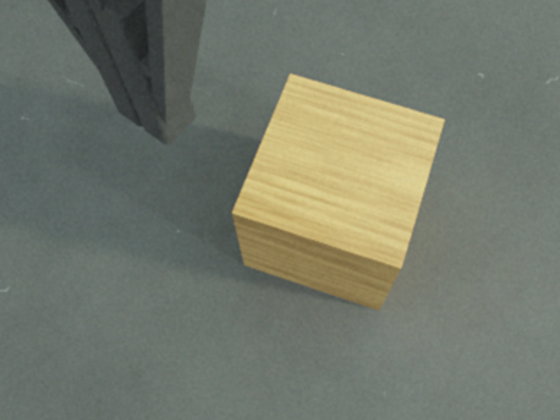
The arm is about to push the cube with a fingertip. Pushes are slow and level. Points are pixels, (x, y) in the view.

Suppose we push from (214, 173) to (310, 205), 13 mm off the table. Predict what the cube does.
It slides along with almost no turn.
